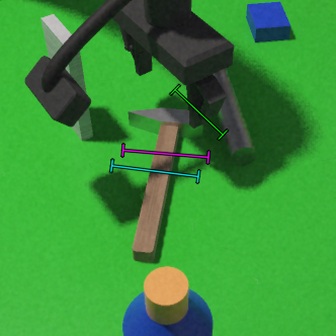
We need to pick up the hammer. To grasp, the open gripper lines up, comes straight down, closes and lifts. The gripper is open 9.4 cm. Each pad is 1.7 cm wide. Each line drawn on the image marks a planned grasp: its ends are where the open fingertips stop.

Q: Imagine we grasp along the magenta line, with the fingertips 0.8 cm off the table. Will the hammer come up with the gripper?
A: Yes.
